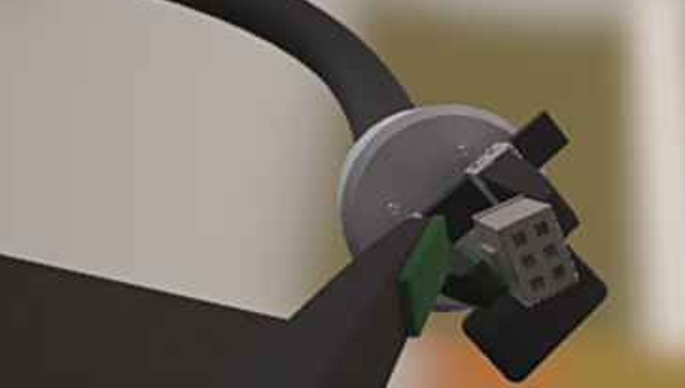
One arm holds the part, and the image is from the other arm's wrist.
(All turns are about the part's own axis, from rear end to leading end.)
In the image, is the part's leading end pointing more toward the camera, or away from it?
Toward

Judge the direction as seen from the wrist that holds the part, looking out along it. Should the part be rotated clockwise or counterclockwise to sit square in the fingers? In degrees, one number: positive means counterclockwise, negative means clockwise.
-19
